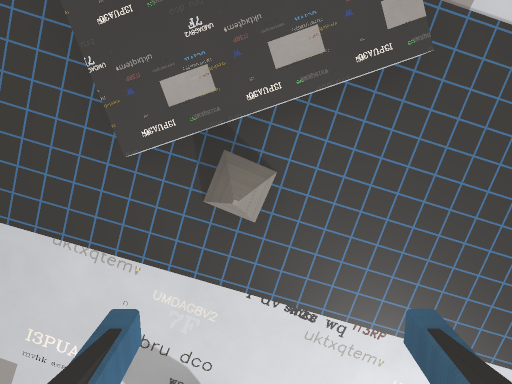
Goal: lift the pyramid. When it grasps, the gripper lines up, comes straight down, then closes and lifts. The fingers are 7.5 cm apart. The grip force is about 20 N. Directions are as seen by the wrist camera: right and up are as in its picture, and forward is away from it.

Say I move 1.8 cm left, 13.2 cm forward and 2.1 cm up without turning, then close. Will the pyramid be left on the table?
Yes.
